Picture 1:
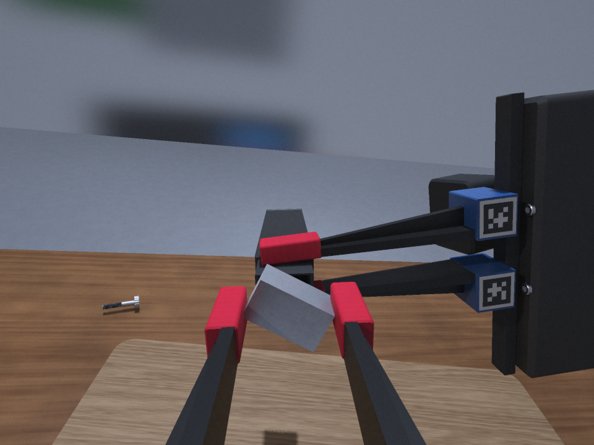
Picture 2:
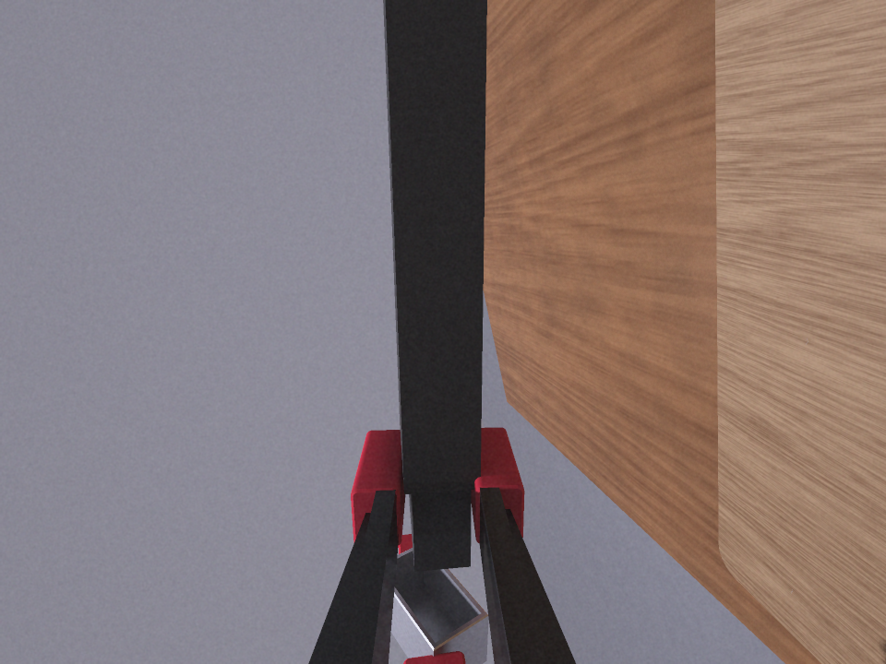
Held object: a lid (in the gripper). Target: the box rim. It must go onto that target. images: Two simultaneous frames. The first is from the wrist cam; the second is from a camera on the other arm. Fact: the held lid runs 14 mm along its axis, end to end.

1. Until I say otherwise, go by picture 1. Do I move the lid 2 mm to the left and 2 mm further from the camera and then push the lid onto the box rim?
No. Swing the lid's back end 5 deg to the right, pivoting on its leading end. Roll it 28 deg anticlockwise, as seen from its back end. Then make that move, and slide it straight on.

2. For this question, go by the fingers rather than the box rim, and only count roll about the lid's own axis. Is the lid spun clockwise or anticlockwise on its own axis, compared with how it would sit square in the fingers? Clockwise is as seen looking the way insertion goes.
Clockwise
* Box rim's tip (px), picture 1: [284, 287]
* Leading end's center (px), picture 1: [291, 296]
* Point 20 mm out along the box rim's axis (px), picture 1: [285, 312]
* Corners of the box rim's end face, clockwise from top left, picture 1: [254, 275], [313, 273], [314, 300], [256, 302]
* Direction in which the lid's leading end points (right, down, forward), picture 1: [0.05, -0.23, 0.97]
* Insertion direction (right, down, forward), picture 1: [-0.04, -0.22, 0.97]
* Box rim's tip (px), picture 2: [437, 531]
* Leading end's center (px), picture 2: [428, 589]
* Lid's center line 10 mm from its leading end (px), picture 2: [429, 621]
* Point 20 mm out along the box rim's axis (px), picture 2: [438, 605]
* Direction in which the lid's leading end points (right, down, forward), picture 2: [0.00, -0.92, -0.39]
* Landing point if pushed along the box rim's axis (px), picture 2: [427, 539]
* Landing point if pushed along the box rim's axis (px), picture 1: [290, 281]

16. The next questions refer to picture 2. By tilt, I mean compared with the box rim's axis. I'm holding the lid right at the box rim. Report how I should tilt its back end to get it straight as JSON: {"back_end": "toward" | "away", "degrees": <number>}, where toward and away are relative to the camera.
{"back_end": "toward", "degrees": 5}

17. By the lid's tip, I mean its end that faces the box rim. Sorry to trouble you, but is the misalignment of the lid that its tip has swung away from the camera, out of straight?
No
